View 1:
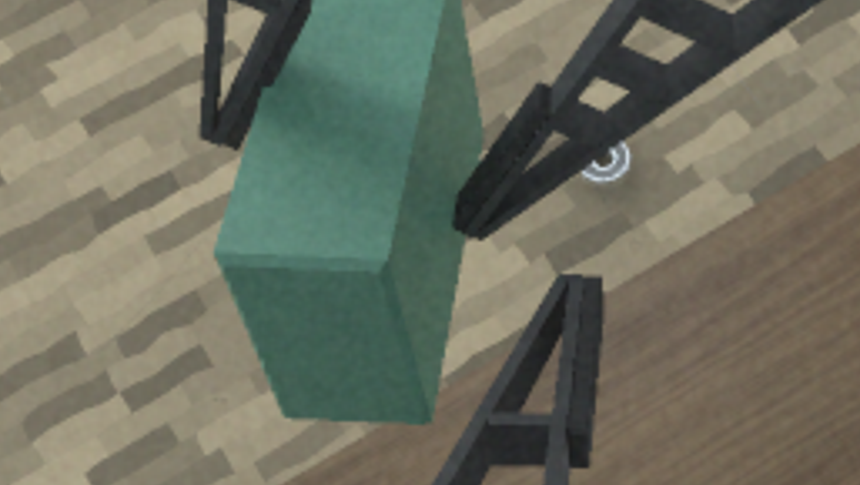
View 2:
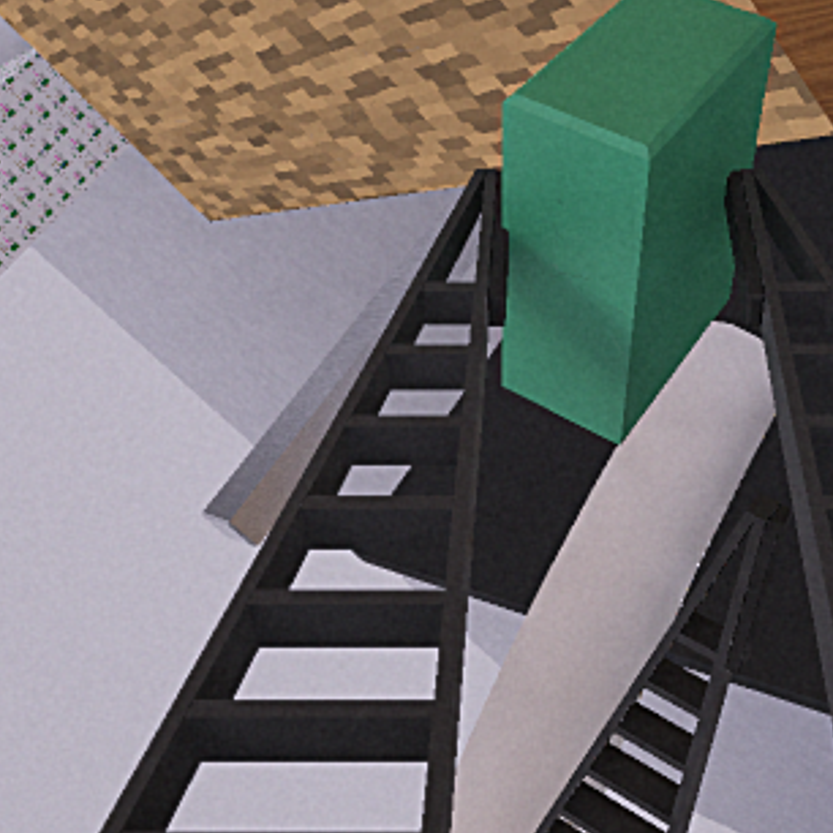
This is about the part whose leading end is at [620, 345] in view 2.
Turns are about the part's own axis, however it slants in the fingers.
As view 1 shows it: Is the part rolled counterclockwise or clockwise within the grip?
Counterclockwise
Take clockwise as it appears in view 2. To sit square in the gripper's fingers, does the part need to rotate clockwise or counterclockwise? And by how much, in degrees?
Counterclockwise, 31.6 degrees
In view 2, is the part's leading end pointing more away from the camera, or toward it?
Away
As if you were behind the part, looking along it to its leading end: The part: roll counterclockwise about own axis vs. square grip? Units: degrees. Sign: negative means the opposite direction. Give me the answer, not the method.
-31.6
